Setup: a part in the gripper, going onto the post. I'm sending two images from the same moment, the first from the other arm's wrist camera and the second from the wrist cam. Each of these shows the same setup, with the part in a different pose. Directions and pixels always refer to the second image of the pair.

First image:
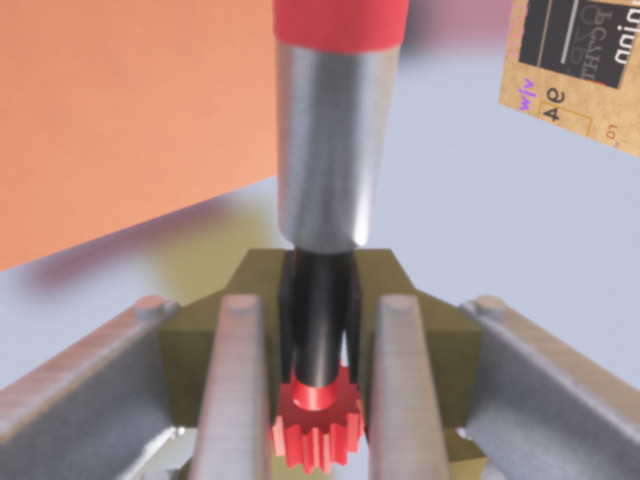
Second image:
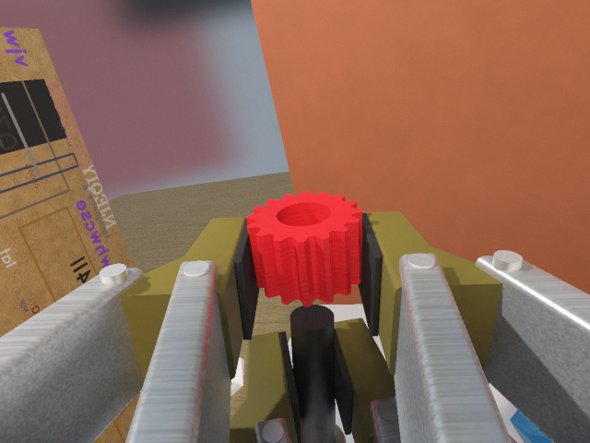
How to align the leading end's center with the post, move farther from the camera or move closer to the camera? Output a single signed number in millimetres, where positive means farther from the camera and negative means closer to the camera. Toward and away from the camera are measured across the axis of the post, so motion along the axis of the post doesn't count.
-1.7
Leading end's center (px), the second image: [309, 272]

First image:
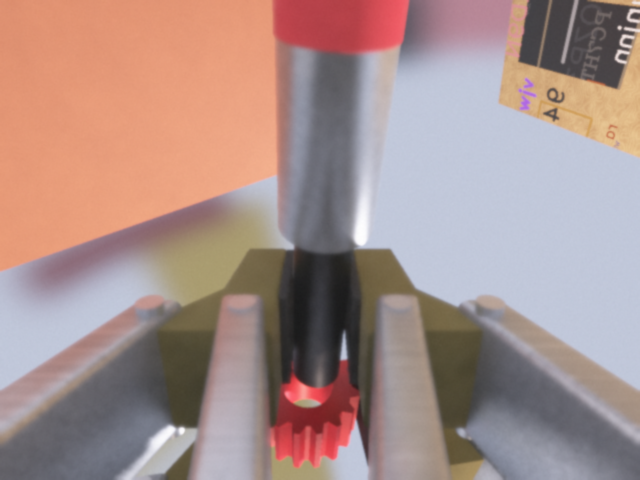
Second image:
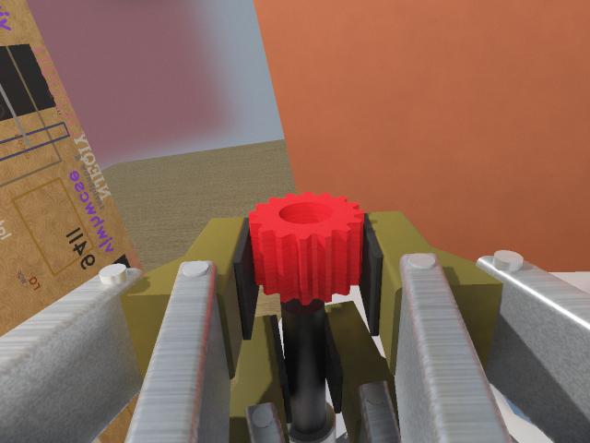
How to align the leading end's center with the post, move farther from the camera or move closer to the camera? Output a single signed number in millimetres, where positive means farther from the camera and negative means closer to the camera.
-0.9
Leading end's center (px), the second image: [307, 272]

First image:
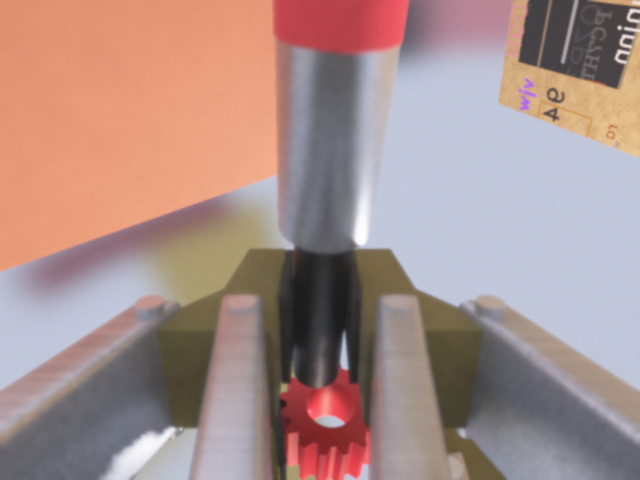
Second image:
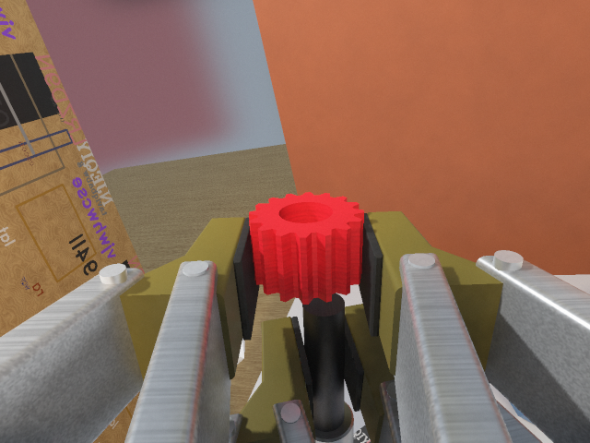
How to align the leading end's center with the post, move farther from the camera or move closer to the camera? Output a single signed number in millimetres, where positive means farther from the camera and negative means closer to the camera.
+3.1
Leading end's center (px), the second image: [308, 272]
